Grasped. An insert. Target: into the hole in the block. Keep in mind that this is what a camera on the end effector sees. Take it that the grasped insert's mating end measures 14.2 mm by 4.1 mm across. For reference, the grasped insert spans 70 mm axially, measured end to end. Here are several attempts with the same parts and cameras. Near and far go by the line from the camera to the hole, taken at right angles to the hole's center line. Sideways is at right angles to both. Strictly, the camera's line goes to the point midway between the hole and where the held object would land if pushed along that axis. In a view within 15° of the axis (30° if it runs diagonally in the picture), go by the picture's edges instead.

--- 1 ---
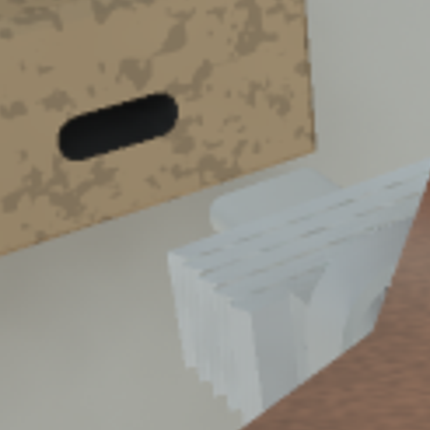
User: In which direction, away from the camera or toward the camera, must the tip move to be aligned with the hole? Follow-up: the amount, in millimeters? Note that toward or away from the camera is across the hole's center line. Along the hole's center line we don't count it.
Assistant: Toward, 1.5 mm
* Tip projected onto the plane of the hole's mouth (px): (144, 111)
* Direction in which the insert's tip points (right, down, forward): [-0.61, -0.41, 0.68]

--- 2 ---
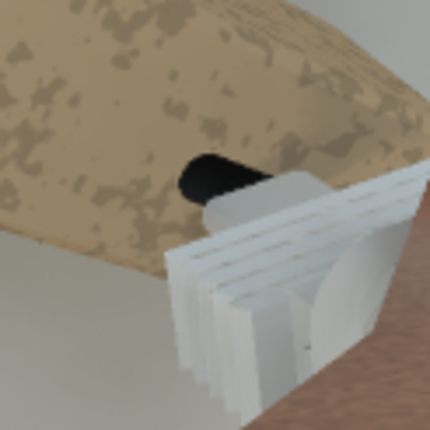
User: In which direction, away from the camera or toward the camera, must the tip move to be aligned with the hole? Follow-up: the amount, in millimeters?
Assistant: Toward, 1.7 mm
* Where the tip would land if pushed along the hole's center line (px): (253, 196)
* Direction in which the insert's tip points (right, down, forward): [-0.63, -0.41, 0.67]

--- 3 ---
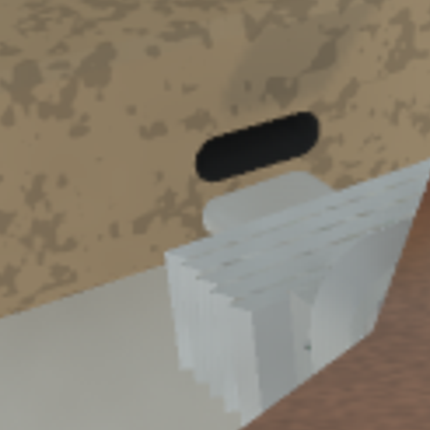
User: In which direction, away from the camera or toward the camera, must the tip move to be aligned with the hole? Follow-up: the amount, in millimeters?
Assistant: Away, 1.1 mm
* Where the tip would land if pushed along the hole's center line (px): (226, 170)
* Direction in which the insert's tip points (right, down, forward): [-0.63, -0.41, 0.67]

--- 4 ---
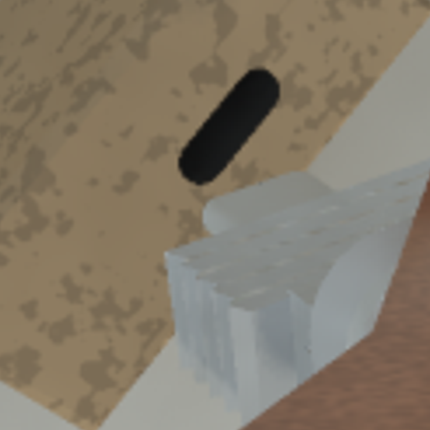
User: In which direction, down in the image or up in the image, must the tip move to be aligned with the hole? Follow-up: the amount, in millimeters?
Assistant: Up, 3.8 mm
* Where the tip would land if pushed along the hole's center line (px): (204, 162)
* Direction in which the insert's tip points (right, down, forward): [-0.63, -0.41, 0.67]

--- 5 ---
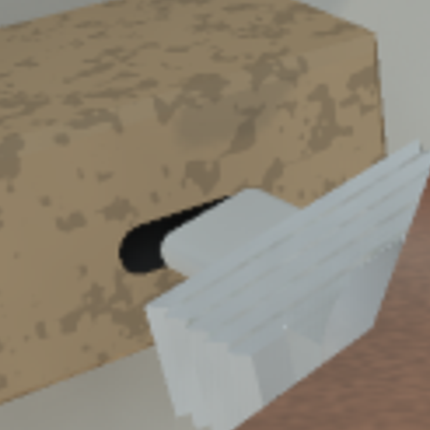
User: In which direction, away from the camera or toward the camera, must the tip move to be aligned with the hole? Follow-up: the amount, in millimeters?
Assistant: Away, 2.6 mm
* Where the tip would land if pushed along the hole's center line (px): (182, 206)
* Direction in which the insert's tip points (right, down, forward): [-0.74, -0.33, 0.58]

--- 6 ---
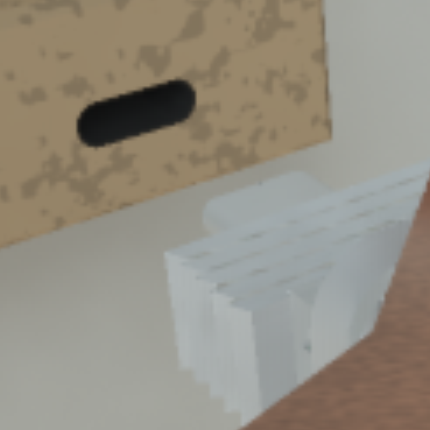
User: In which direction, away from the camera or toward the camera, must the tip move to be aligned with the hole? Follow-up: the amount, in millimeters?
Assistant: 0.0 mm
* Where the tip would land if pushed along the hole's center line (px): (137, 113)
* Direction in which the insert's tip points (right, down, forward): [-0.63, -0.41, 0.67]

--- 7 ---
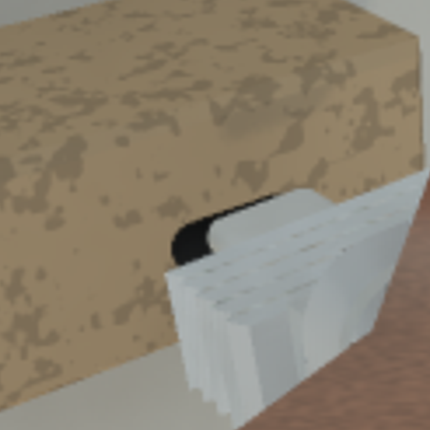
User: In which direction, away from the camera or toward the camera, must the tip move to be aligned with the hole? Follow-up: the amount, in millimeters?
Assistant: Away, 3.6 mm
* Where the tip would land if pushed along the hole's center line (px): (229, 195)
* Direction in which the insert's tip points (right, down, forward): [-0.62, -0.36, 0.70]

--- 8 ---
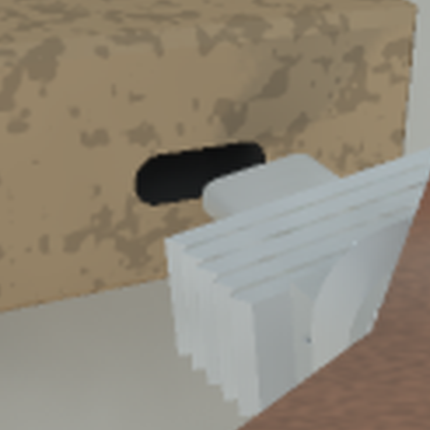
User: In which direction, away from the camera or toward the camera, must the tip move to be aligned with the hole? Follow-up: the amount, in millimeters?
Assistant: Toward, 3.4 mm
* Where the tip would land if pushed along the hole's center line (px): (236, 167)
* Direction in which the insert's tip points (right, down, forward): [-0.62, -0.44, 0.65]
